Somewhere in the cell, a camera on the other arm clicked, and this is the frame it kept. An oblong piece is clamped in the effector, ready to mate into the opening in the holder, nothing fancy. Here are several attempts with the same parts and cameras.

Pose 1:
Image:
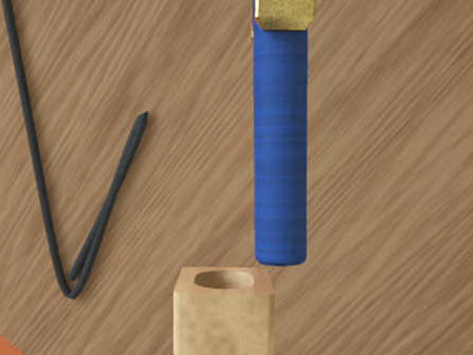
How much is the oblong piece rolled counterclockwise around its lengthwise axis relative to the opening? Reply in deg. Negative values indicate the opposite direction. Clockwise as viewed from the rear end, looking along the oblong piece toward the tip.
-0.7
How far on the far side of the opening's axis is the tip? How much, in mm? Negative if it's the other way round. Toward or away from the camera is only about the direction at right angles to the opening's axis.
18
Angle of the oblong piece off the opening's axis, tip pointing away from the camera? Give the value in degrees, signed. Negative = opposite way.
-1.4
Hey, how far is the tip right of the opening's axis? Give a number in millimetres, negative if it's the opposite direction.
11

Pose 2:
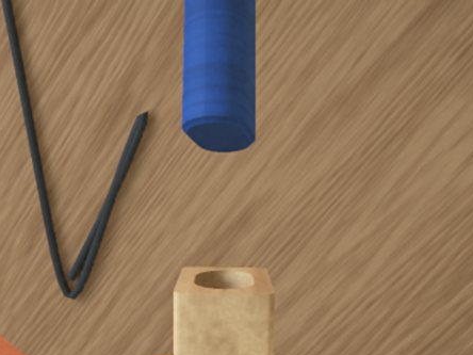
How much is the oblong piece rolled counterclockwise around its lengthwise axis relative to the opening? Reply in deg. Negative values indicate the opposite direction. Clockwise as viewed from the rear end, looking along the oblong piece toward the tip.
-17.0
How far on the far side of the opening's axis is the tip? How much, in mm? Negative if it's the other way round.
-8
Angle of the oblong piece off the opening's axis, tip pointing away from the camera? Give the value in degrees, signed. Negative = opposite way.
-18.7
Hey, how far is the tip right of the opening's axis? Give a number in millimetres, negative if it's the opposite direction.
-1

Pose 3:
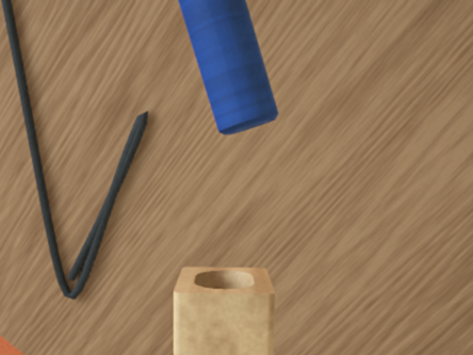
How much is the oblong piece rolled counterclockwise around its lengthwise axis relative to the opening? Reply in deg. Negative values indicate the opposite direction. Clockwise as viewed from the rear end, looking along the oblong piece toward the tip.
-10.2
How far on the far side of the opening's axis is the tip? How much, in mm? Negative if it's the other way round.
2
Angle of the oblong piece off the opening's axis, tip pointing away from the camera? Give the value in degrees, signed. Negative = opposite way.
-0.5
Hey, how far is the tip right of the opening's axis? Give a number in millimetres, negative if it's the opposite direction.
4

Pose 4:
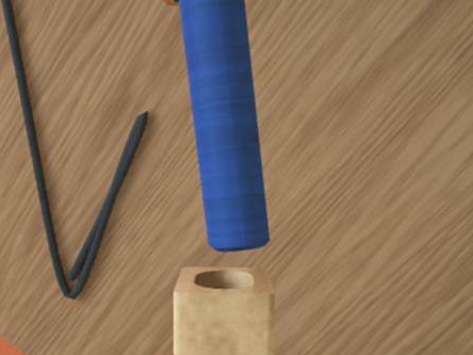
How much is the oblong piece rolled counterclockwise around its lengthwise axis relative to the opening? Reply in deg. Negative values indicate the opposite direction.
8.9
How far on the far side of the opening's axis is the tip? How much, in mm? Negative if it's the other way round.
1
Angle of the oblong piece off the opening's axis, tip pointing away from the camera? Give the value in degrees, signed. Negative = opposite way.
-2.2
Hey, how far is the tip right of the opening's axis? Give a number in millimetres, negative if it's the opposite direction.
3
